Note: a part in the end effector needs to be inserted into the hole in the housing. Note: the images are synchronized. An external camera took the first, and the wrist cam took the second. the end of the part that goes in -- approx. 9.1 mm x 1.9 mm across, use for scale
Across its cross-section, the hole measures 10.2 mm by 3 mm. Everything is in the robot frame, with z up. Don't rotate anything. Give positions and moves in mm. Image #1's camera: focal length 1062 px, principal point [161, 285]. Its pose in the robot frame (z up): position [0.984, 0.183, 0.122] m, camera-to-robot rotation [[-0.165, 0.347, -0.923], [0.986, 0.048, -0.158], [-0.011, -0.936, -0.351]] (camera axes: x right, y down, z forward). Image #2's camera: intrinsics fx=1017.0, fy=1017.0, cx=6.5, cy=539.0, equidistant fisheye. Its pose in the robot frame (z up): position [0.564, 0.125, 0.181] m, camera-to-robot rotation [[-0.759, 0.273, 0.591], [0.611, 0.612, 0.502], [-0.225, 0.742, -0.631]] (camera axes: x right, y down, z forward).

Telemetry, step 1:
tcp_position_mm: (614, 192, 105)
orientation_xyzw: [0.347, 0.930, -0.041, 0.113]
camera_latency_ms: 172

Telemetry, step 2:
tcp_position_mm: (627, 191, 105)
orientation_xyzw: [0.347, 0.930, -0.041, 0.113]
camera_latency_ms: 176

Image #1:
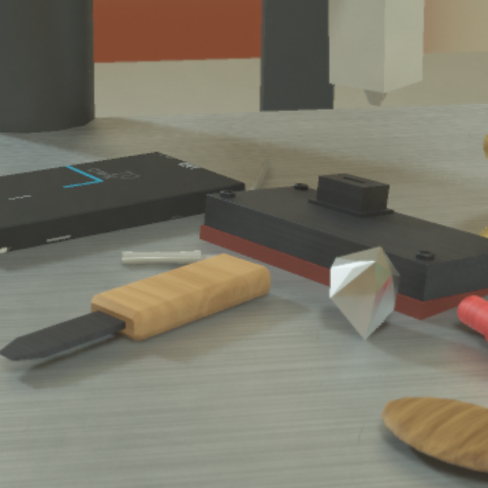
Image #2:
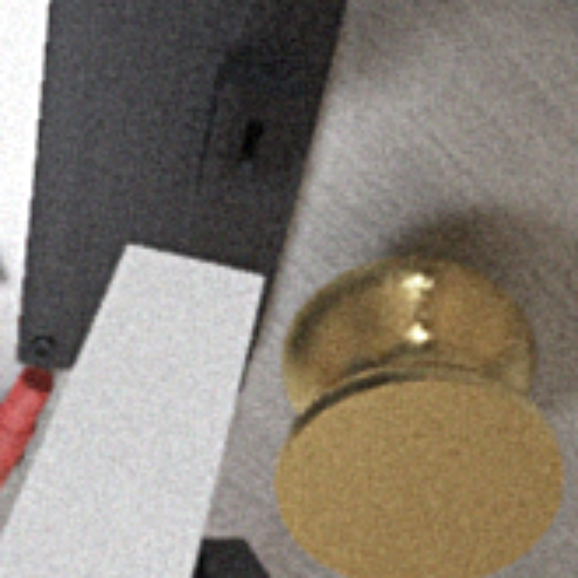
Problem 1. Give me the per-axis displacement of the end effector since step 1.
(13, -1, 0)

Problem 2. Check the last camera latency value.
176 ms

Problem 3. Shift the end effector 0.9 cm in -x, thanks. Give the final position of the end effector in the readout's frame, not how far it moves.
(618, 191, 105)

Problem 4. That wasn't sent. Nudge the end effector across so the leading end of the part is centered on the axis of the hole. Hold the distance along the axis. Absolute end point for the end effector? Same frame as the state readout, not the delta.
(613, 188, 104)
